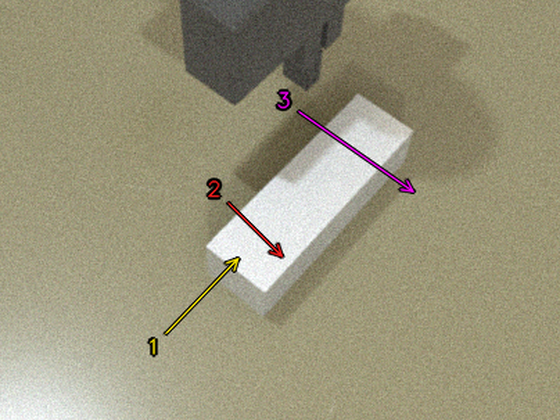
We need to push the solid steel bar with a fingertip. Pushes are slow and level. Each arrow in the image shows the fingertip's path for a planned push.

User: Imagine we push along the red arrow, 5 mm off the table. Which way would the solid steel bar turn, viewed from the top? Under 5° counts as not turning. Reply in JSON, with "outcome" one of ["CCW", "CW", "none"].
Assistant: {"outcome": "CCW"}
